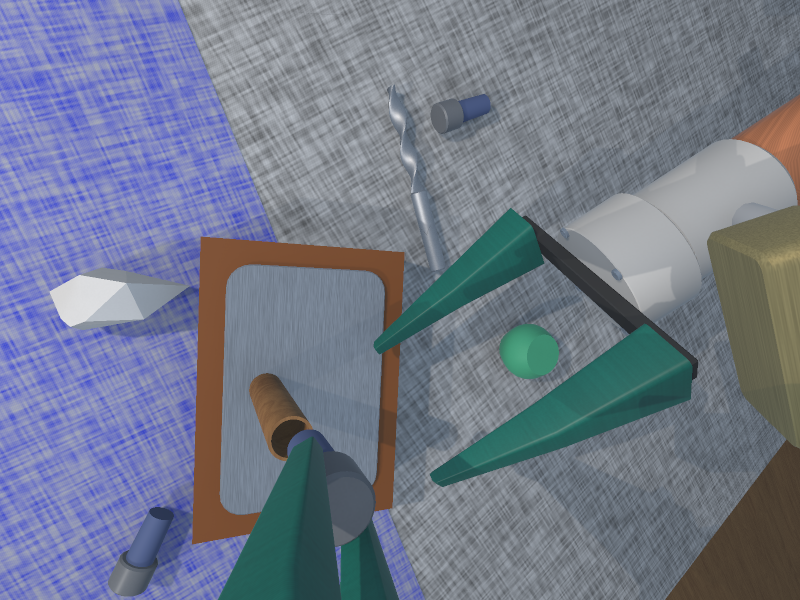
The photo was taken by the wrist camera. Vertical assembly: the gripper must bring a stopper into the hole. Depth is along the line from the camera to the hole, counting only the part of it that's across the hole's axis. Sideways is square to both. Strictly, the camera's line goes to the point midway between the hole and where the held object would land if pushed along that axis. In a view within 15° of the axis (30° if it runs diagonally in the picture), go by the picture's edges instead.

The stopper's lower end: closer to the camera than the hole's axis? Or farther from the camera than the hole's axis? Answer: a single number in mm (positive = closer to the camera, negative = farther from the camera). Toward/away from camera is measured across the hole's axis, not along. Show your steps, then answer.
Leading end at [307, 448], hole at [291, 438]
Gap along the axis ≈ 18.0 mm
Pushed straight in, it lands at [296, 430]
Its miss has a component of 4.2 px closer to the camera
Scale that way ≈ 2.57 px/mm
Offset = 4.2 / 2.57 = 1.6 mm
So: 1.6
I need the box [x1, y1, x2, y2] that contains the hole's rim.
[271, 419, 310, 457]
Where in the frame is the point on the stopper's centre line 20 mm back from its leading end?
[321, 476]
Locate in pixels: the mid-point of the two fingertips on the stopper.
[332, 477]
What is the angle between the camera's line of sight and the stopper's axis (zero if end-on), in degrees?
26
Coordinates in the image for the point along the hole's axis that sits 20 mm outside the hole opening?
[302, 460]
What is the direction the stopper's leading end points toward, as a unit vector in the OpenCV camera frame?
[-0.40, -0.09, 0.91]
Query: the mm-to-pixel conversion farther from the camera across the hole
2.6
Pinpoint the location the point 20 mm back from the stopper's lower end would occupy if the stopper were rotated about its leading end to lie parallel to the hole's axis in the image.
[321, 474]
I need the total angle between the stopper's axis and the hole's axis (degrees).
2
